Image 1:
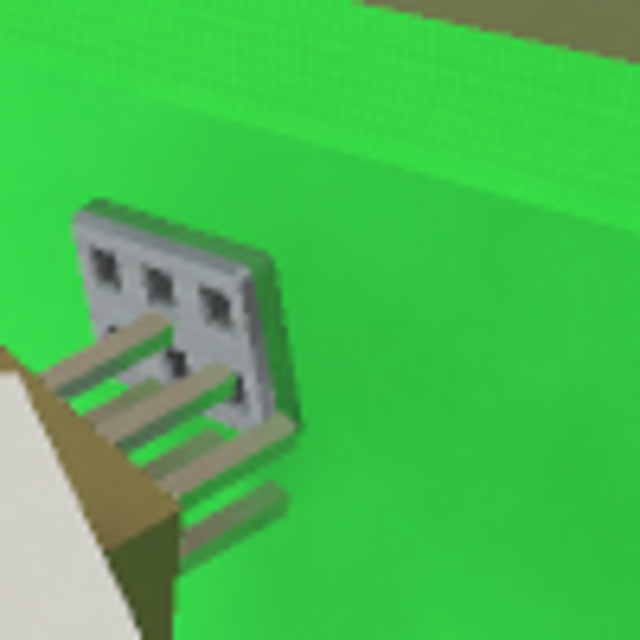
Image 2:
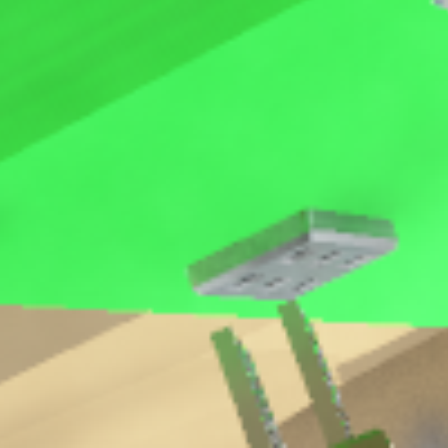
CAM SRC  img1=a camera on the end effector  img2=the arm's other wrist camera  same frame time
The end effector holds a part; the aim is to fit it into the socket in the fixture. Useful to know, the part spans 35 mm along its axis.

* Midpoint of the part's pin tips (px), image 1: (222, 411)
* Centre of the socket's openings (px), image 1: (167, 328)
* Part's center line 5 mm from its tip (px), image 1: (119, 468)
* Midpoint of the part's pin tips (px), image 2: (262, 329)
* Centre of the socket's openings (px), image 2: (301, 272)
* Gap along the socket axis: 3 mm
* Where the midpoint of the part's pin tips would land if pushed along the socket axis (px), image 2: (240, 265)
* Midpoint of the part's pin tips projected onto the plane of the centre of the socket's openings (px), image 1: (287, 375)
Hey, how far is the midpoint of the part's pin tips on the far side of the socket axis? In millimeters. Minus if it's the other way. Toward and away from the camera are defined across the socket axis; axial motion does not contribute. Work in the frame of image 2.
-7
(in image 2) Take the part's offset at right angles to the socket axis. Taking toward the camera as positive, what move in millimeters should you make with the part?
-7 mm
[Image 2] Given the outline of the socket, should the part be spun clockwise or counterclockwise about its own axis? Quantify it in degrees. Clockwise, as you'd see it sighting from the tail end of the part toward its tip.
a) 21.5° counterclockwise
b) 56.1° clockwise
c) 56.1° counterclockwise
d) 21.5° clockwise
a
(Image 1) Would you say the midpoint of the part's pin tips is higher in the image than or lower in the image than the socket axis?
Lower
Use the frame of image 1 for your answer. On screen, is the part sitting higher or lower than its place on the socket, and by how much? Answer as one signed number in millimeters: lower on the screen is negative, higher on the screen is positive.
-4 mm
